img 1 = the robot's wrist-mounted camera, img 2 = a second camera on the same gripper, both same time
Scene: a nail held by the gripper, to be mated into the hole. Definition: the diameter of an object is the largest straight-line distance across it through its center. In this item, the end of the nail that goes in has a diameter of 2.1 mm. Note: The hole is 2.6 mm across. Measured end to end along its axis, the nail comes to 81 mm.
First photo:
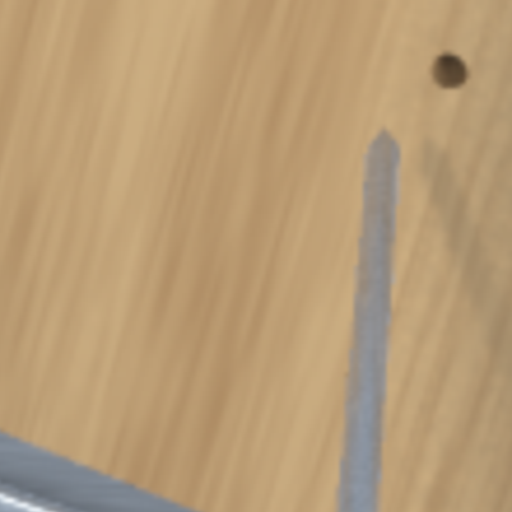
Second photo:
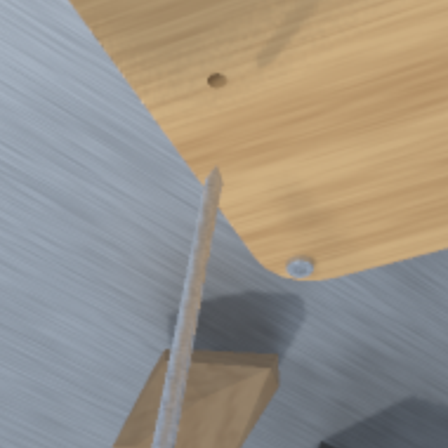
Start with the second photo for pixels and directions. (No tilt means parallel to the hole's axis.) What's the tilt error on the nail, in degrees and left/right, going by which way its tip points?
6° right
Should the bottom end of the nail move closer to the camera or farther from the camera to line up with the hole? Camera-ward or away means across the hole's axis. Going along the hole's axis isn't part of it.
Closer
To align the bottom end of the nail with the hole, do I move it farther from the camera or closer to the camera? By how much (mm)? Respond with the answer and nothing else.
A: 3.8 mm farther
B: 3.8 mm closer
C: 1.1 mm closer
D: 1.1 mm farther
C
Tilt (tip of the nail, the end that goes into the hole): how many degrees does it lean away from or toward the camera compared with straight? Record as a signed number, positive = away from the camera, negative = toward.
13°
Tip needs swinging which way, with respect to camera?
Toward the camera.
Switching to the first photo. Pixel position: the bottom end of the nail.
(384, 129)
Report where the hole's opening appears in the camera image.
(449, 71)
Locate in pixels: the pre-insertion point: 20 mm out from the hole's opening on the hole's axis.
(370, 180)
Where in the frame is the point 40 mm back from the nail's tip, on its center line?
(360, 473)
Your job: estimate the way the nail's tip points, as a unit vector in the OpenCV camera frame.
[0.01, -0.31, 0.95]
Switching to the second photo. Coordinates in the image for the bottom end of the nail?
(216, 166)
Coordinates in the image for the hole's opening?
(217, 80)
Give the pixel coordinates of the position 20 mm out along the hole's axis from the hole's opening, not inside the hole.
(215, 203)
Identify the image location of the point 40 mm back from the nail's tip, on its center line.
(170, 407)
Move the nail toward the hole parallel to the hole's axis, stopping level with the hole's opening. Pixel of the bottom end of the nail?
(217, 87)
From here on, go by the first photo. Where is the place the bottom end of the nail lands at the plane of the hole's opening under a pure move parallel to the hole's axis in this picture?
(436, 60)
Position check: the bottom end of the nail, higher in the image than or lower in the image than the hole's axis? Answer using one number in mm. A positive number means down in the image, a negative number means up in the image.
-0.7
